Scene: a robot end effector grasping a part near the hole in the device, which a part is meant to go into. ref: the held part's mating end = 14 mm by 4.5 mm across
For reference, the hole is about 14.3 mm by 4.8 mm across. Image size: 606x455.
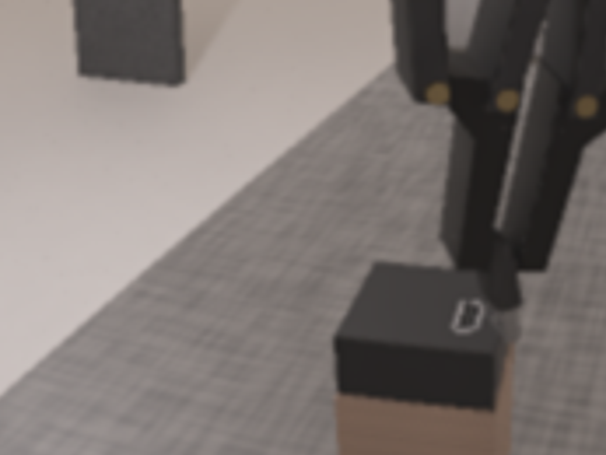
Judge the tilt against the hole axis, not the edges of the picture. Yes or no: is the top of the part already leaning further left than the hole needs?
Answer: yes
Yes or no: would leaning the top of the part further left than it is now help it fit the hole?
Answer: no
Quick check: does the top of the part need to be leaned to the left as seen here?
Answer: No.
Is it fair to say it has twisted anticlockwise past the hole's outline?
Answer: Yes
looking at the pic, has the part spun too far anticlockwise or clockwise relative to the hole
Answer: anticlockwise
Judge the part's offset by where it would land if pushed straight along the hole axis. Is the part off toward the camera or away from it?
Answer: toward
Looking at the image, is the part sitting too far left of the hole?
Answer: No
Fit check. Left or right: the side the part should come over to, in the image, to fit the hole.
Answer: Left
